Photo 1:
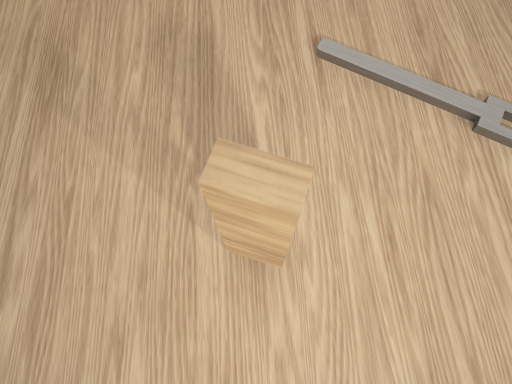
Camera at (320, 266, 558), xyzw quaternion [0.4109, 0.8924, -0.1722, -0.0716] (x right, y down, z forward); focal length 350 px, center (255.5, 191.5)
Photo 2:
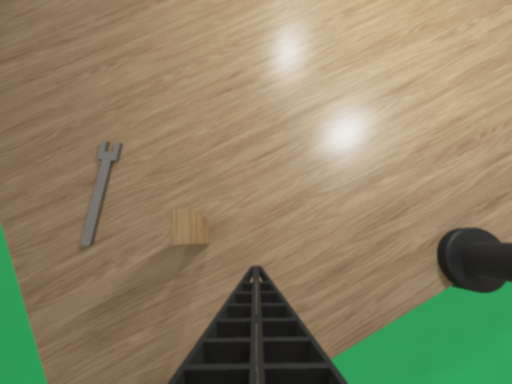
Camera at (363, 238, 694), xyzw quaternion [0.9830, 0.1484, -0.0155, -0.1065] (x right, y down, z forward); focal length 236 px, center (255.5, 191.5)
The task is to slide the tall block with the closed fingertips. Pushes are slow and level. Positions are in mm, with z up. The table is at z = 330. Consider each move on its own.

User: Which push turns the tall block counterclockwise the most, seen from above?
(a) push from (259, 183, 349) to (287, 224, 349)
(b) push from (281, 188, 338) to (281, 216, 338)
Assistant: (a)

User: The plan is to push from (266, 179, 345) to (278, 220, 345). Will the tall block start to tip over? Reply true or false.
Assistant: false

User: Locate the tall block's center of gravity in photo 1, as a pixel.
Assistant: (258, 220)
